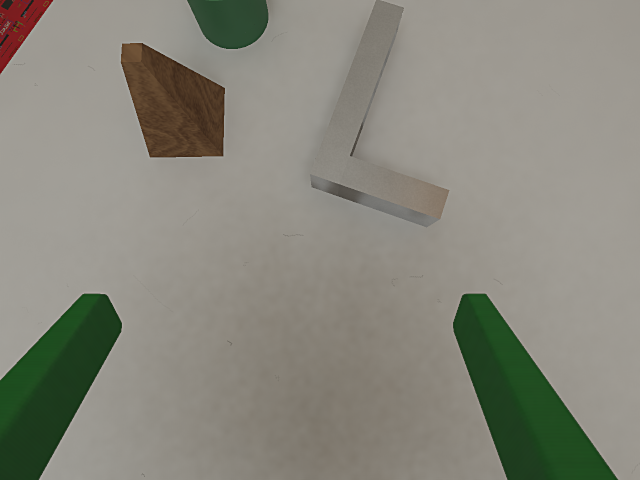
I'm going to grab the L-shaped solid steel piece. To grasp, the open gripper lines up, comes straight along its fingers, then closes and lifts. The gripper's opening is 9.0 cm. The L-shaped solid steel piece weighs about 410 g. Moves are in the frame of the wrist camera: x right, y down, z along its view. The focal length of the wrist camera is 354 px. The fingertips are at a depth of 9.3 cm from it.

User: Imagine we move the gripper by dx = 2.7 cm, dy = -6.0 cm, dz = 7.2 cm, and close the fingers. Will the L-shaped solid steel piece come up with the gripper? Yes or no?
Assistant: No

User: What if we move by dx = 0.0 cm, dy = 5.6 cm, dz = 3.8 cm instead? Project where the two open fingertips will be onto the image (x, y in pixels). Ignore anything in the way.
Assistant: (174, 438) and (417, 439)

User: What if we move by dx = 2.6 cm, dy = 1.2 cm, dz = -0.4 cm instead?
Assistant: (210, 360) and (567, 360)

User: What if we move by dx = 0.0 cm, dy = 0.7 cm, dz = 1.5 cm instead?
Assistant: (144, 323) and (437, 323)

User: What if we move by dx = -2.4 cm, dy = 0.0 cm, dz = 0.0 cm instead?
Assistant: (24, 310) and (366, 310)
